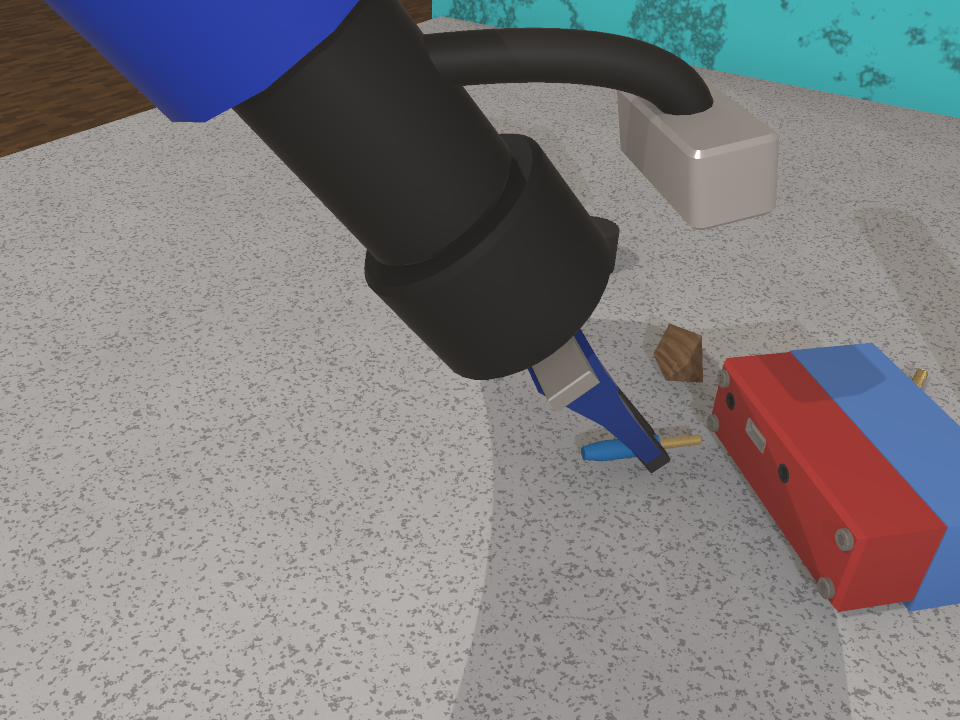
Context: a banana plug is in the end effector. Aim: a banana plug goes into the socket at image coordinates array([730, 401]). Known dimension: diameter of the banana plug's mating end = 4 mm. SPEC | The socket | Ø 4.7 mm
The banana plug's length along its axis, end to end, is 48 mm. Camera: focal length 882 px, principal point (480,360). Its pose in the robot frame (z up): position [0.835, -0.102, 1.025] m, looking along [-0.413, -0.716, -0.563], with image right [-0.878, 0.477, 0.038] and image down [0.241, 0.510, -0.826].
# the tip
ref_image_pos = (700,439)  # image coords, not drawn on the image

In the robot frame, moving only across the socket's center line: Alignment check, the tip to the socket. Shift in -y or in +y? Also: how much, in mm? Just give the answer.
2.5 mm +y

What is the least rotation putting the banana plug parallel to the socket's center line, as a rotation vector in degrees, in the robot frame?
[0, 0, 0]

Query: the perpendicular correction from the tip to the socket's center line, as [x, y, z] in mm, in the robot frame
[0.7, 2.5, 19.5]

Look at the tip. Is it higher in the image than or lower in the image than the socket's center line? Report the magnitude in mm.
13.1 mm lower

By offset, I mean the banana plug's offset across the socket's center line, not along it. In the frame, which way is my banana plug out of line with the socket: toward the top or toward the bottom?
bottom

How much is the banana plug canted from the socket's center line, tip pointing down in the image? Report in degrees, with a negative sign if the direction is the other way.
0

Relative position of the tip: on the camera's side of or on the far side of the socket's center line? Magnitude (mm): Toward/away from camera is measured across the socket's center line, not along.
14.7 mm to the far side
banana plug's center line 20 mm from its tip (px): (652,445)
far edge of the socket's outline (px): (727,401)
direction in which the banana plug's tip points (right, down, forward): [0.98, -0.09, 0.20]
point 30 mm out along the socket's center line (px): (655,409)

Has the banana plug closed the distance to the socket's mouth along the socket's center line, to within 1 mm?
no
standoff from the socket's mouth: 7.2 mm
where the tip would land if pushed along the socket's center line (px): (717,437)
